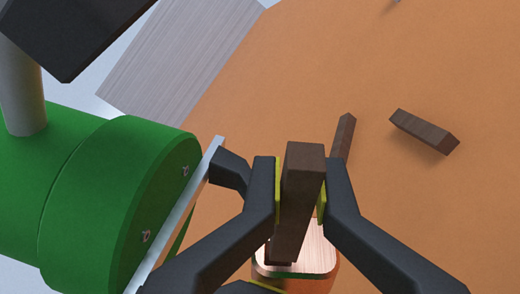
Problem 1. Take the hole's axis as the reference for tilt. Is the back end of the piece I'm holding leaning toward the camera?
Yes.
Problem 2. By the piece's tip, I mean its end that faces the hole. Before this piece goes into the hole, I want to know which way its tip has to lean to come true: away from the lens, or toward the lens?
Toward the lens
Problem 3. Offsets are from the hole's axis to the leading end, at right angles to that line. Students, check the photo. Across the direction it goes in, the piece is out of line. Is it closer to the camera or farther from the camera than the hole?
Closer
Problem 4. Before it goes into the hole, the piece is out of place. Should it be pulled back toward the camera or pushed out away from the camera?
Pushed out
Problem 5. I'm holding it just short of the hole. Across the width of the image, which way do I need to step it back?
To the left.
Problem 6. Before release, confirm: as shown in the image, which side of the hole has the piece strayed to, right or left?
Right
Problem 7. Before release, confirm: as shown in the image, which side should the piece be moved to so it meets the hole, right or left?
Left
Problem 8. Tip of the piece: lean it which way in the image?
Right
